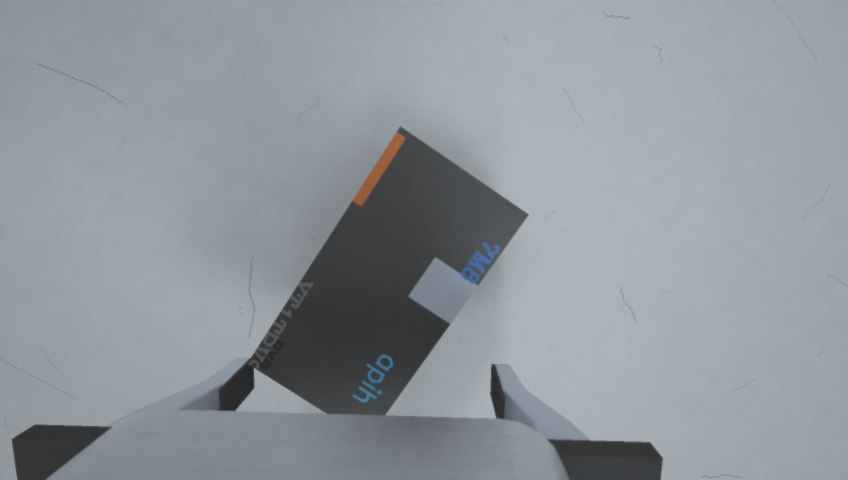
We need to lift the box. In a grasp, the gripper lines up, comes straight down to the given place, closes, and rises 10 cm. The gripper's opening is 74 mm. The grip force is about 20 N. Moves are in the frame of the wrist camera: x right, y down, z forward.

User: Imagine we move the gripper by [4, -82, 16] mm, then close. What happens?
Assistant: A finger catches its edge, and pushes it aside.

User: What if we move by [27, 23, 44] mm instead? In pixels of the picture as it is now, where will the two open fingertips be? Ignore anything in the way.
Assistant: [360, 396] and [540, 401]
